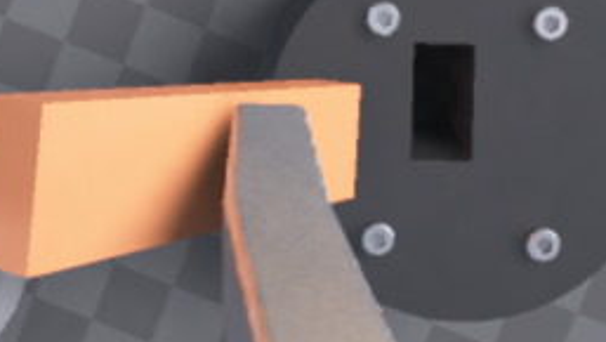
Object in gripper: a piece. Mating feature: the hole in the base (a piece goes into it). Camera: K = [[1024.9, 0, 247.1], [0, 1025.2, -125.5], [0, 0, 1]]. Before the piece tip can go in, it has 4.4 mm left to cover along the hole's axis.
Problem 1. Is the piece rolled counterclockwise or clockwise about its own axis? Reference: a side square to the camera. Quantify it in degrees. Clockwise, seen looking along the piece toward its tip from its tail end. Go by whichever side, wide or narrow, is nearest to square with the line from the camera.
14.5 degrees clockwise

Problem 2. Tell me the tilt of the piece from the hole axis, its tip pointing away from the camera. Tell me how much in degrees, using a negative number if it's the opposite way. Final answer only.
22.1

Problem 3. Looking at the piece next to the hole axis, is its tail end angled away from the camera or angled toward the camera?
Toward

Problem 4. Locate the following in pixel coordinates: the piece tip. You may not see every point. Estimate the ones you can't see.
[334, 137]

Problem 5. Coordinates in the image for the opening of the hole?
[442, 102]

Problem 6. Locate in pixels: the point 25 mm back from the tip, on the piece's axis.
[222, 153]

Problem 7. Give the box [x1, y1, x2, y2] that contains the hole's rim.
[410, 42, 475, 161]

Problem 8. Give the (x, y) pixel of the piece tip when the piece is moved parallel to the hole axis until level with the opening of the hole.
[333, 127]

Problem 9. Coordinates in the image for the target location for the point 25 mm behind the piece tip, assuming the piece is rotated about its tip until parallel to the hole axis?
[345, 207]
